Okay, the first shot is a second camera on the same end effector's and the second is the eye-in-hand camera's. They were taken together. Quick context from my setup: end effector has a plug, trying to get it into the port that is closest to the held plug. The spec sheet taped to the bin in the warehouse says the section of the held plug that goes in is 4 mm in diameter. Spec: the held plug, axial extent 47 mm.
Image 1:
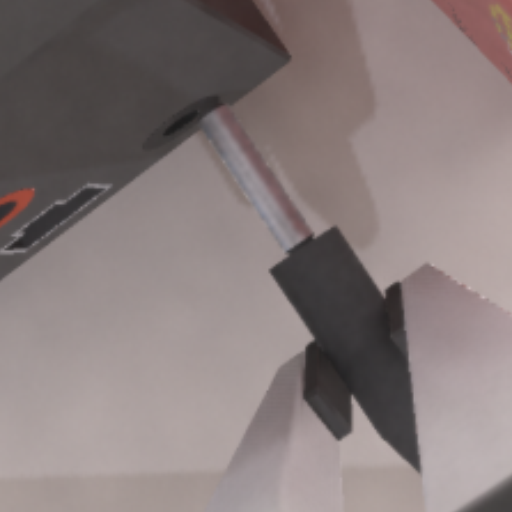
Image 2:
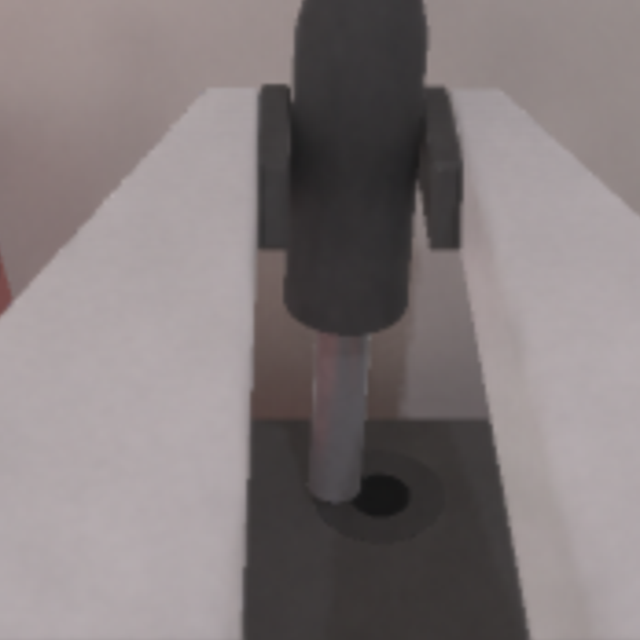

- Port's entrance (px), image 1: x=181, y=122
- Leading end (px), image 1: x=209, y=109
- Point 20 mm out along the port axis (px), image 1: x=285, y=272
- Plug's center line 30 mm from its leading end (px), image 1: x=363, y=338
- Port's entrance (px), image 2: x=379, y=495
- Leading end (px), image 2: x=333, y=491
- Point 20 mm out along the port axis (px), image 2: x=387, y=293
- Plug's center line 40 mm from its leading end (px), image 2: x=361, y=31
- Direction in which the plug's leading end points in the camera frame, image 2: [-0.05, 0.85, 0.53]
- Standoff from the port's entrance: 0.8 mm
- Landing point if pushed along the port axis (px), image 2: x=333, y=498
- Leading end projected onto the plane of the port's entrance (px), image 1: x=205, y=103
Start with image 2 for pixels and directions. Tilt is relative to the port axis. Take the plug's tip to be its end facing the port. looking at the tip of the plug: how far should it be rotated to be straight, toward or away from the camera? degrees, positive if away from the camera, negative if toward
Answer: +4°
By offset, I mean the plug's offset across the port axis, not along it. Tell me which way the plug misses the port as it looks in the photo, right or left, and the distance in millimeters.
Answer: Left, 3.5 millimeters
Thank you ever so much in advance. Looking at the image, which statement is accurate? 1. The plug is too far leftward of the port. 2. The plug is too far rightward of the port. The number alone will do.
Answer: 1
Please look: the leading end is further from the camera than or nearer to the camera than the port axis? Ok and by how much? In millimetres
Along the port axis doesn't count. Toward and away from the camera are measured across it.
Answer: Nearer, 0.5 mm
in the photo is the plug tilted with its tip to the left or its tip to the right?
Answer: left
